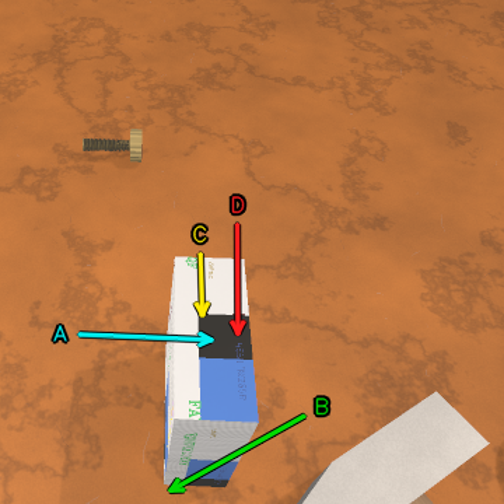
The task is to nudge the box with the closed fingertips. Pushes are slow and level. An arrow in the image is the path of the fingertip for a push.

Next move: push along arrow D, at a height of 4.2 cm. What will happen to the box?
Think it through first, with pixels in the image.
The push goes from [237, 224] to [237, 333].
In the image, it goes mostly down.
The center of mass is at [201, 377]. Projected to the push's height, it's at [203, 368].
The push's line passes right of the center of mass.
Pushing down, right of the center of mass, turns it clockwise.
Answer: It slides, and turns clockwise by about 5° (seen from above).
